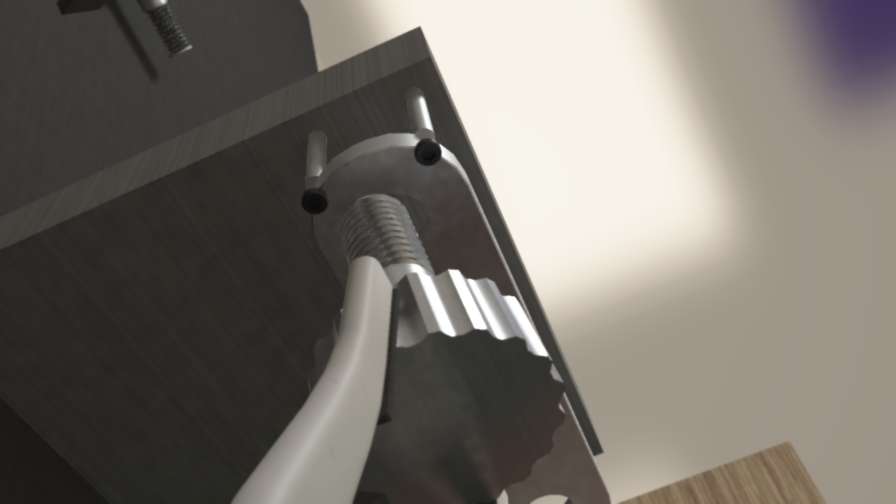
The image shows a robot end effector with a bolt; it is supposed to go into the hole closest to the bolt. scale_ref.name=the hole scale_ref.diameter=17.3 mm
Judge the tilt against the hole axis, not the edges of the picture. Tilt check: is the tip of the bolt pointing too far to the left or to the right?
left
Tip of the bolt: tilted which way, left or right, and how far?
7° to the left
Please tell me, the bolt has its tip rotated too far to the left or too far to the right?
Too far to the left.
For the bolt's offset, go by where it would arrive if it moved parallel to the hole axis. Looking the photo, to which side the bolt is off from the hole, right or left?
Left
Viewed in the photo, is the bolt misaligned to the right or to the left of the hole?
Left
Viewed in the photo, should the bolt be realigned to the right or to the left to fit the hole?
Right
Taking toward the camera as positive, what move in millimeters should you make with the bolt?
-9.2 mm
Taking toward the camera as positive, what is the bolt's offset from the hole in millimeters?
9.2 mm
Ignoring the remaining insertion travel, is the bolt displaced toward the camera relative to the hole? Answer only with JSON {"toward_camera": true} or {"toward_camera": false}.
{"toward_camera": true}
